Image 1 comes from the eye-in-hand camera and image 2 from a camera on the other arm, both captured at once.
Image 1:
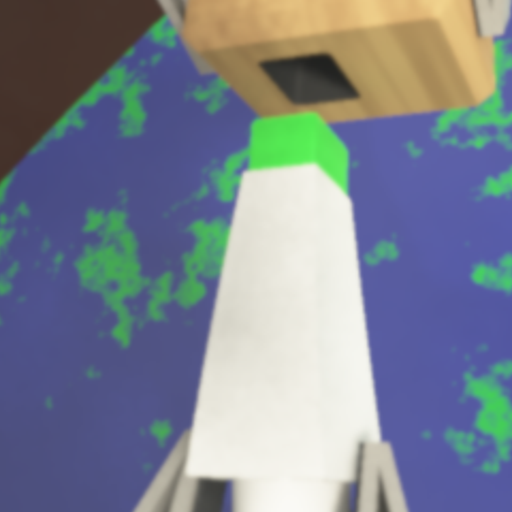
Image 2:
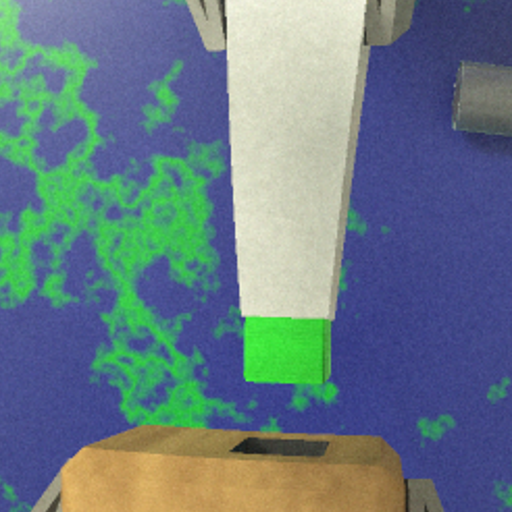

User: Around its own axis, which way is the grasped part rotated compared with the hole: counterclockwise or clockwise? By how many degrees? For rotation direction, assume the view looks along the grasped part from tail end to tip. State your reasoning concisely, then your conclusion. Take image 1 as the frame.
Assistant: Across its tip, its midline runs from (272, 138) to (331, 131)
Matched to the hole, that would run from (272, 138) to (331, 131)
So it's rolled about 0°
Answer: 0°

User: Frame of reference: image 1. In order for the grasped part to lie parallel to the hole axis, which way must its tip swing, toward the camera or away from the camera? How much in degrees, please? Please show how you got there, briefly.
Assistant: Tip at (301, 134)
30 mm back along its center line: (292, 370)
If it were straight, that would be at (291, 370)
The difference has a component of 0.1 px toward the camera
At about 1.24 px/mm, that's 0.1 / 1.24 = 0.1 mm
Its tail end leans asin(0.1 / 30) = 0° that way
Answer: 0°

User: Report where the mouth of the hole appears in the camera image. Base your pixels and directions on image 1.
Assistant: (310, 80)

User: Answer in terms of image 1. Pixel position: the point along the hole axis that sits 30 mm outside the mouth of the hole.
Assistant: (299, 305)

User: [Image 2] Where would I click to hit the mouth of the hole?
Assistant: (282, 446)

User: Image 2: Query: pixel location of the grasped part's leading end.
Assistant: (289, 380)

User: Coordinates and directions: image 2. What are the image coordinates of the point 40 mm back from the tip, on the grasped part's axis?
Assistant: (302, 42)

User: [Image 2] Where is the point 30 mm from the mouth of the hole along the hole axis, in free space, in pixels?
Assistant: (289, 186)

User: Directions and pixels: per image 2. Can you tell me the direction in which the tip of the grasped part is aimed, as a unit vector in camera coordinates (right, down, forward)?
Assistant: [-0.01, 0.98, -0.17]

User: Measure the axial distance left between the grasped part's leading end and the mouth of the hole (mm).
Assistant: 7.7 mm

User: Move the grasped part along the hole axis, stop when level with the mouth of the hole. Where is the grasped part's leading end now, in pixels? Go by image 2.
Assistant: (288, 447)

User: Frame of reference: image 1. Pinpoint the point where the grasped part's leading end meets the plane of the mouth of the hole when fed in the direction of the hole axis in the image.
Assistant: (305, 80)
